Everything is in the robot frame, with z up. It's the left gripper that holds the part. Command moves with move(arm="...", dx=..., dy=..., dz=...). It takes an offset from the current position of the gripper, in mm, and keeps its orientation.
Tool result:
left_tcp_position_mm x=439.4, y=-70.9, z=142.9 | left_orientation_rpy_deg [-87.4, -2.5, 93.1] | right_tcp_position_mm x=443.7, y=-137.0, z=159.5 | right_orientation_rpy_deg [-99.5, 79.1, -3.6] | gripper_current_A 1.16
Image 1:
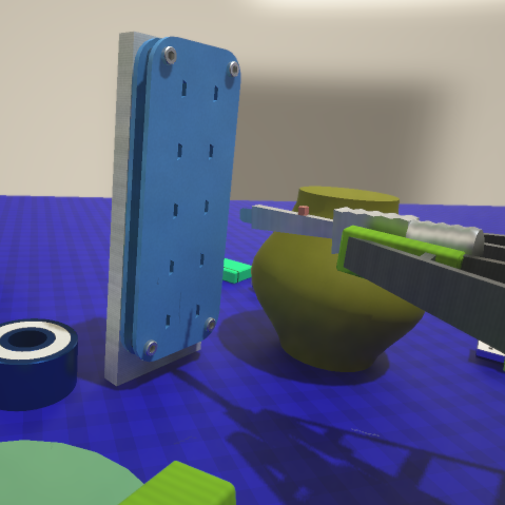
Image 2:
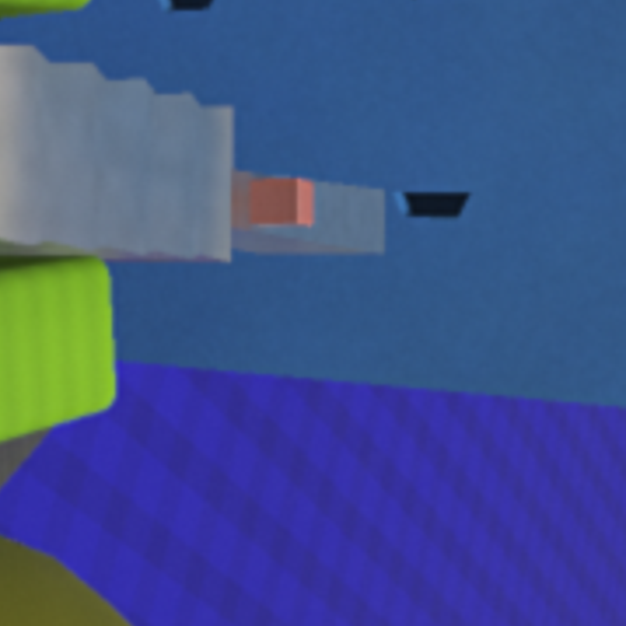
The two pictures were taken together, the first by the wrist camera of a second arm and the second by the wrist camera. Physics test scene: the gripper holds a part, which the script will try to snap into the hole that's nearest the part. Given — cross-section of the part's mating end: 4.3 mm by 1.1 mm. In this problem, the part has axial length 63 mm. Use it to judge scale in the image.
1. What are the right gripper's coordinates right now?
x=443.7, y=-137.0, z=159.5
